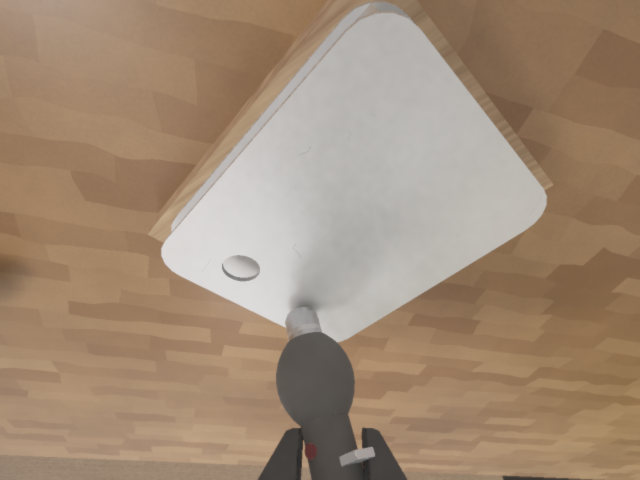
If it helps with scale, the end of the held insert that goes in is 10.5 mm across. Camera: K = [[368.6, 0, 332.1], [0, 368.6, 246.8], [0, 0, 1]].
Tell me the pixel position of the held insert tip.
(300, 313)
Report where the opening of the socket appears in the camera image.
(241, 268)
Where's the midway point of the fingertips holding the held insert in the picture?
(332, 430)
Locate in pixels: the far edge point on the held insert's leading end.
(298, 319)
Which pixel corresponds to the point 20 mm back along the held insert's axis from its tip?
(314, 375)
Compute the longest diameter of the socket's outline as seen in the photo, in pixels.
39
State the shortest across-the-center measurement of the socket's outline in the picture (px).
26
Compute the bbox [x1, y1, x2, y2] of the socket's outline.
[221, 255, 260, 281]
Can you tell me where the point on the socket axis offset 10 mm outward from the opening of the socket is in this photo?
(235, 295)
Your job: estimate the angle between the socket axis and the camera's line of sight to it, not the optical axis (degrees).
47
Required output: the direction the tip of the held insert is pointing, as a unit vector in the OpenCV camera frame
[-0.26, -0.78, 0.57]
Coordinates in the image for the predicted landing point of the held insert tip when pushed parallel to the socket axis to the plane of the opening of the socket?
(300, 310)
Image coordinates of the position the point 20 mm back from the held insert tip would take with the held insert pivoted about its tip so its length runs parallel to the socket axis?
(298, 371)
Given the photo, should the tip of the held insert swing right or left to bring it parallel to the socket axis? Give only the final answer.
Right
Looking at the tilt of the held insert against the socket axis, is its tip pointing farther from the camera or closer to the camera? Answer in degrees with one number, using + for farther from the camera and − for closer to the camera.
-9
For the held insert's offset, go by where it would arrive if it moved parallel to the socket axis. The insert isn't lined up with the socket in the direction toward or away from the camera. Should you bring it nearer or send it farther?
Nearer
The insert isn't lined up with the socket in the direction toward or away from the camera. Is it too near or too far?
Too far
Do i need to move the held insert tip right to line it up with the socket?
No
